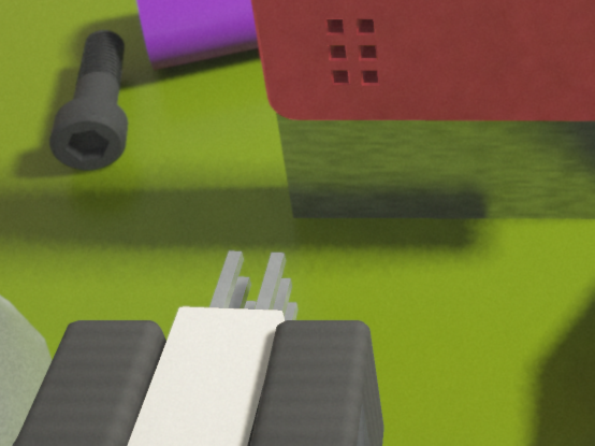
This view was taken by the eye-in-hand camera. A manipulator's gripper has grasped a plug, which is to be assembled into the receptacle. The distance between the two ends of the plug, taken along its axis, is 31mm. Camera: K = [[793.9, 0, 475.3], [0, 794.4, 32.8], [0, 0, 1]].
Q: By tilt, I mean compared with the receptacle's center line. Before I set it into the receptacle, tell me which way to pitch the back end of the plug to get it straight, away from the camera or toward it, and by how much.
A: Toward the camera by 7°
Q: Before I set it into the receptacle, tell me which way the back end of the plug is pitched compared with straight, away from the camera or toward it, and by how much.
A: Away from the camera by 7°
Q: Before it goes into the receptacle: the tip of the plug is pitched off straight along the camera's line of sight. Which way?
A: Toward the lens
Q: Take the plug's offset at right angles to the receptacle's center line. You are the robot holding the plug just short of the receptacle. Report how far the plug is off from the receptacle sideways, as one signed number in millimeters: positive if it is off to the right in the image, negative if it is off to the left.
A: -3.5 mm
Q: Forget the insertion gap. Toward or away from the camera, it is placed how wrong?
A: Too far away from the camera
